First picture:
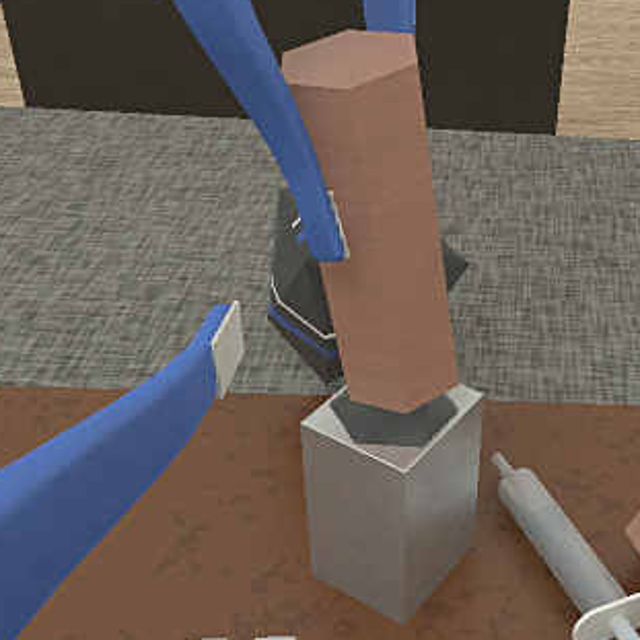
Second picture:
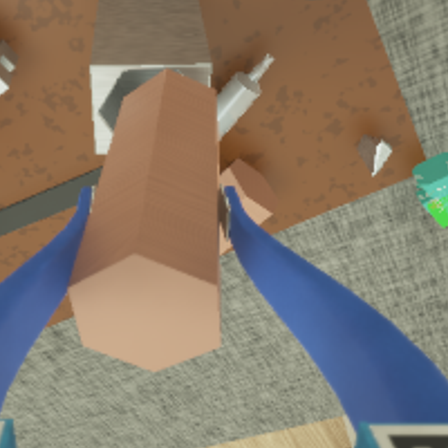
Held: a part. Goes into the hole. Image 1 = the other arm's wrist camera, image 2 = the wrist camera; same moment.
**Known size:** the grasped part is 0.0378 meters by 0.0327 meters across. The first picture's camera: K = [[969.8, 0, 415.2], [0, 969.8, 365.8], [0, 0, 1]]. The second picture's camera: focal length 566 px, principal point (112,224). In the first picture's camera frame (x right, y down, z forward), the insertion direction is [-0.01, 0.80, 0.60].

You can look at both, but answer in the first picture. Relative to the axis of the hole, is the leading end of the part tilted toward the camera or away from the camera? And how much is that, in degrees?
2° away
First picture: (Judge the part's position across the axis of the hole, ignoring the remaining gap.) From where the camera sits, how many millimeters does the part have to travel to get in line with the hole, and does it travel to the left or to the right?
2.7 mm, to the left
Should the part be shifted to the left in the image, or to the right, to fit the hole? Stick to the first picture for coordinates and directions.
It should be shifted to the left.
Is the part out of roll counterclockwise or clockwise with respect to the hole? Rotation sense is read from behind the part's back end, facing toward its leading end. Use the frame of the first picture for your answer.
Clockwise
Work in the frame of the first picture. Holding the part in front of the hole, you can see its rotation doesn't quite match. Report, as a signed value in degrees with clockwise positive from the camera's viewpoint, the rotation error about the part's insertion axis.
+23 degrees
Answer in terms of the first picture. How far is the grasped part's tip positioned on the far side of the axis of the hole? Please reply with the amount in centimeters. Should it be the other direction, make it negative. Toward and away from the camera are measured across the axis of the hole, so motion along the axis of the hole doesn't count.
+0.75
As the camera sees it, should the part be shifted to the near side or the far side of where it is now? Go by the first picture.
the near side
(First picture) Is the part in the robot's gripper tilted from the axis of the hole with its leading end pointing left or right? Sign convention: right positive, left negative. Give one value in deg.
+8
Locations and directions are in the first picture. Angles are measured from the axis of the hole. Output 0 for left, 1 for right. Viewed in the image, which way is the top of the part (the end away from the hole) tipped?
0
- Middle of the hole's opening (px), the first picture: (394,407)
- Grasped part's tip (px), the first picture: (402,372)
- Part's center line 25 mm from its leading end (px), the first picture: (391,306)
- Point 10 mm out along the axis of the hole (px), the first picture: (394,381)
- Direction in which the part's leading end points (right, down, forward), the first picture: [0.12, 0.77, 0.63]
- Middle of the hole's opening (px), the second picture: (150,112)
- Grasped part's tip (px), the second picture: (171,118)
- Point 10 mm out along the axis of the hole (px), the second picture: (150,126)
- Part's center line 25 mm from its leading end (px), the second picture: (167,152)
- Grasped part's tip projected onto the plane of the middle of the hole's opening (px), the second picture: (170,107)
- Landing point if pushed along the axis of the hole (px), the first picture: (402,392)
